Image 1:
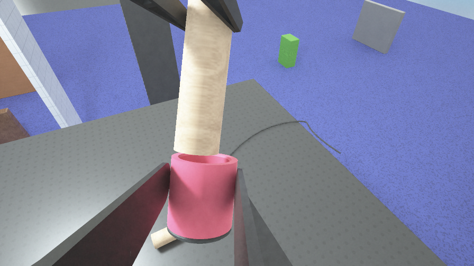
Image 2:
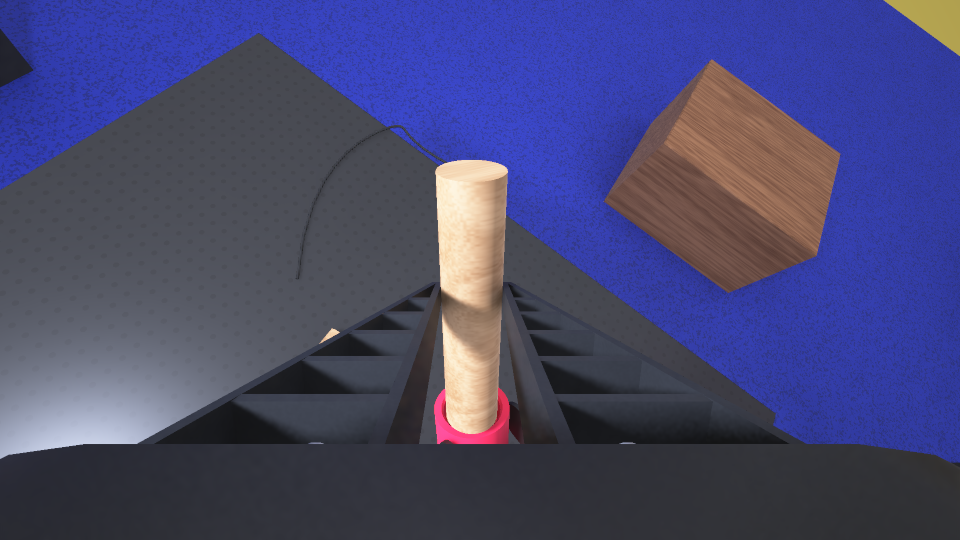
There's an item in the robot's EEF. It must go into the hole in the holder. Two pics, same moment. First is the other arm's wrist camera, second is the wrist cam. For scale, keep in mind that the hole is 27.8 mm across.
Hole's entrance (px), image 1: x=205, y=157
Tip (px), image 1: x=196, y=150
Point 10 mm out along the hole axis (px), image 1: x=206, y=139
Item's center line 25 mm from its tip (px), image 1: x=201, y=104
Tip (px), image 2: x=471, y=412
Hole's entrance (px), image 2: x=471, y=406
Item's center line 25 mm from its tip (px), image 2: x=471, y=373
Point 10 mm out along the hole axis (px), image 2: x=471, y=392
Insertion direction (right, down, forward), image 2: [0.02, 0.85, 0.53]
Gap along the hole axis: 4 mm
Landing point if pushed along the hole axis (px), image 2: x=471, y=419
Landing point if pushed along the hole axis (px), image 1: x=195, y=159
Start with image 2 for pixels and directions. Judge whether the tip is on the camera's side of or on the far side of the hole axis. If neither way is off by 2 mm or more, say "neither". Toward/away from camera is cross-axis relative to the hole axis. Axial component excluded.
Camera's side
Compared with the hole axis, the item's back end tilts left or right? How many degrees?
1° right
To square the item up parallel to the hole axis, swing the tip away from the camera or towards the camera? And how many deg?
1° away
